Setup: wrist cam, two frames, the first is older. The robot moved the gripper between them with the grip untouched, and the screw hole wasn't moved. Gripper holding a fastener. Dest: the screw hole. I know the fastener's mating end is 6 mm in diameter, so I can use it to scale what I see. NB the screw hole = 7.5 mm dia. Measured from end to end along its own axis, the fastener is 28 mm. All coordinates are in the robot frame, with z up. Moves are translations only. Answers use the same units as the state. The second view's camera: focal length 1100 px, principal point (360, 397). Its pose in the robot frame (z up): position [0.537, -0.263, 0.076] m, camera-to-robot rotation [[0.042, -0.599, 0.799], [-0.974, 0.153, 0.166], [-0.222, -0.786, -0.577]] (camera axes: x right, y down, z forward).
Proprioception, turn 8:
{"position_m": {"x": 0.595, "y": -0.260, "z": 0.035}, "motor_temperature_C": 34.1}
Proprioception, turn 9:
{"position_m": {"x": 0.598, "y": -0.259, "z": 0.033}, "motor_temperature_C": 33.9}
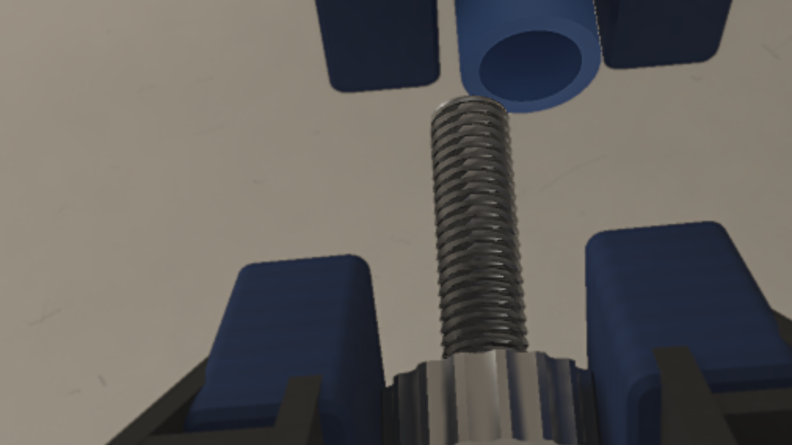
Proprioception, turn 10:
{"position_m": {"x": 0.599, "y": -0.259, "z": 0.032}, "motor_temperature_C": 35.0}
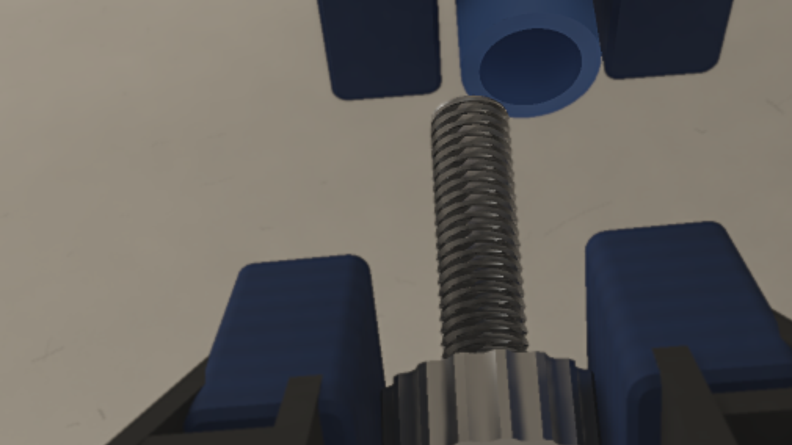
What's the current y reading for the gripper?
-0.259

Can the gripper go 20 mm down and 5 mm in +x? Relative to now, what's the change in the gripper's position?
{"x": 0.005, "y": 0.000, "z": -0.020}

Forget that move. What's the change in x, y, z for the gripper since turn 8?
{"x": 0.004, "y": 0.001, "z": -0.003}

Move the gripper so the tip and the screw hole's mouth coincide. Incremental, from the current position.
{"x": 0.002, "y": -0.005, "z": 0.002}
